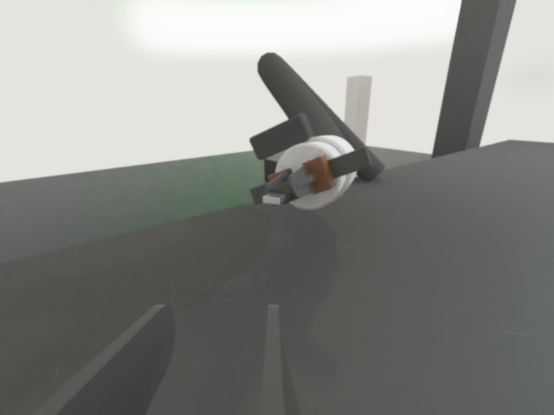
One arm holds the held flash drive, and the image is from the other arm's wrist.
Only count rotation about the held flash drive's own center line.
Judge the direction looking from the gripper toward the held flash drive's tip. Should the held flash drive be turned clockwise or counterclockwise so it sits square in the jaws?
clockwise
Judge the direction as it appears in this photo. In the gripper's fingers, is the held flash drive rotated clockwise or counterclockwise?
clockwise
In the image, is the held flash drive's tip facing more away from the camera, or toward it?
toward
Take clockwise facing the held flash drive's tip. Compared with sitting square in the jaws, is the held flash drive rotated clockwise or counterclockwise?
clockwise
